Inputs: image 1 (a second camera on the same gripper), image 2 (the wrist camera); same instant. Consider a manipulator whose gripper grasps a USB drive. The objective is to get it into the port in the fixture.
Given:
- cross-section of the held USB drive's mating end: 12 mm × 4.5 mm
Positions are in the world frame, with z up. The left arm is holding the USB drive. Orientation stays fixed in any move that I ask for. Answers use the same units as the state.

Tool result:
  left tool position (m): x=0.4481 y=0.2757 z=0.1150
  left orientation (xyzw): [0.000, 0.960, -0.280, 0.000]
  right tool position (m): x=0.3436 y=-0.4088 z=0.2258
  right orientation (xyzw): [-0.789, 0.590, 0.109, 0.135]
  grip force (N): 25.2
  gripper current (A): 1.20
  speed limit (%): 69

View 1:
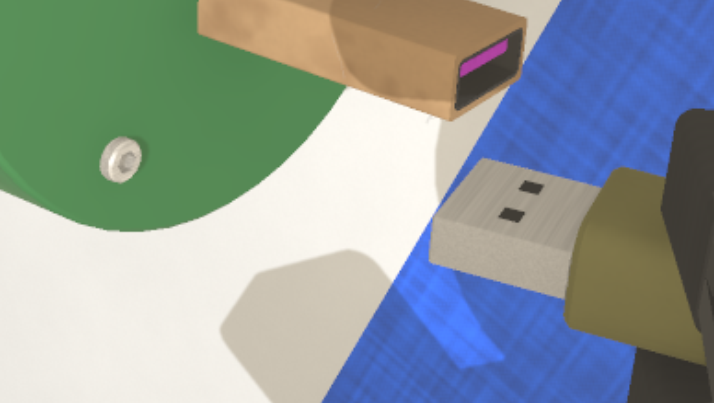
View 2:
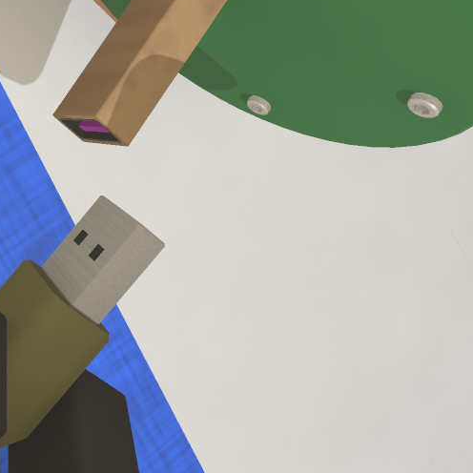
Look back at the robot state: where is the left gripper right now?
x=0.4481 y=0.2757 z=0.1150
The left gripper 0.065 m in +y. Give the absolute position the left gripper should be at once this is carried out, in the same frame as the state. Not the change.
x=0.4481 y=0.3407 z=0.1150
